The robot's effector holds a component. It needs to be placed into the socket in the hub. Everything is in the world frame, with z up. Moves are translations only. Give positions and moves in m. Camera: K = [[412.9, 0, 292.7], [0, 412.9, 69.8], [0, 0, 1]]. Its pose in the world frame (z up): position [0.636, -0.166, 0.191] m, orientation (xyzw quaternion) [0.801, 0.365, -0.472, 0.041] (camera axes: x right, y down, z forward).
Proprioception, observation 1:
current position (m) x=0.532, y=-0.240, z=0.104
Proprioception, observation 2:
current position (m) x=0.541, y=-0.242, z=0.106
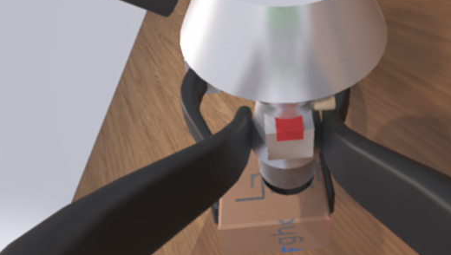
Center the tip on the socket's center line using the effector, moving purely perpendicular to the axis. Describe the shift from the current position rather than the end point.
x=-0.009, y=0.001, z=-0.002
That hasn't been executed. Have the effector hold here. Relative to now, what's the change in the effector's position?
x=0.000, y=0.000, z=0.000
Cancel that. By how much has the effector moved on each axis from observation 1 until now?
x=0.009, y=-0.002, z=0.002
